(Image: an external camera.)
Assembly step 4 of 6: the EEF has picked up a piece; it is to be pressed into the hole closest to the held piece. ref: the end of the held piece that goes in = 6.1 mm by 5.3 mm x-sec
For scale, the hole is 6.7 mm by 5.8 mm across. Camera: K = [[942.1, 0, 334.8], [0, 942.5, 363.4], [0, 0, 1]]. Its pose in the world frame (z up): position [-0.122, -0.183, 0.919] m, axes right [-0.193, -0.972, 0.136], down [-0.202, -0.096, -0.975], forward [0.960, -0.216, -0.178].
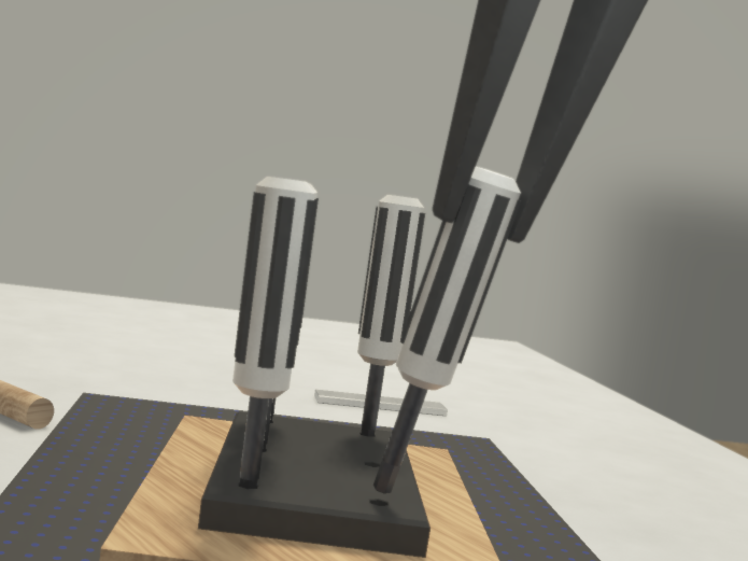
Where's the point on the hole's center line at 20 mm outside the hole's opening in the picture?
(388, 441)
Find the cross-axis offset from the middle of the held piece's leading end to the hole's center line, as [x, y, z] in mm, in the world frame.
[0.6, 0.1, 0.0]
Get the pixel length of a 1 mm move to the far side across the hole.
1.0
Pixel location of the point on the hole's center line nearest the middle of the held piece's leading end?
(380, 489)
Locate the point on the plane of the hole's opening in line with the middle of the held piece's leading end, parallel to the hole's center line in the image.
(379, 503)
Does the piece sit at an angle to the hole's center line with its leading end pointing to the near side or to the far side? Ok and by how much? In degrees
4° to the far side
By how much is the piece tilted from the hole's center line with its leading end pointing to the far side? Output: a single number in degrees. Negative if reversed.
4
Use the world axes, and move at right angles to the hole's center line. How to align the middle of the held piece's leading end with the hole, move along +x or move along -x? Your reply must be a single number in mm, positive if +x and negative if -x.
0.6
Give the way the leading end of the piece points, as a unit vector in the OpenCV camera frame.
[-0.30, 0.92, 0.26]
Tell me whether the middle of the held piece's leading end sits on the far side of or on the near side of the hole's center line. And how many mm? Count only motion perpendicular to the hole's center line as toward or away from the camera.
0.6 mm to the near side
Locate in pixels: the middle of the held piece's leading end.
(381, 489)
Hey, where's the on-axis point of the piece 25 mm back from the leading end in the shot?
(407, 417)
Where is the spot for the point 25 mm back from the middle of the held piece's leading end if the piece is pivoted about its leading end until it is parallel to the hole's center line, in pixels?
(393, 412)
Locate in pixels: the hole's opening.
(378, 502)
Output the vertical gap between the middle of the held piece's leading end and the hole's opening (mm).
4.4
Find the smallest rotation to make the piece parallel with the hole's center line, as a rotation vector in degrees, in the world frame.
[-9, 7, 0]
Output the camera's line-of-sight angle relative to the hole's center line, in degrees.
72
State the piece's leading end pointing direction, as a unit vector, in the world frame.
[0.12, 0.15, -0.98]
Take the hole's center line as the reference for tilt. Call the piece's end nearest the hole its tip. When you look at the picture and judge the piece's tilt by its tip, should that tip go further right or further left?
The tip should go further right.
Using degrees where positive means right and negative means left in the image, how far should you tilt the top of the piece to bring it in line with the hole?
-10°
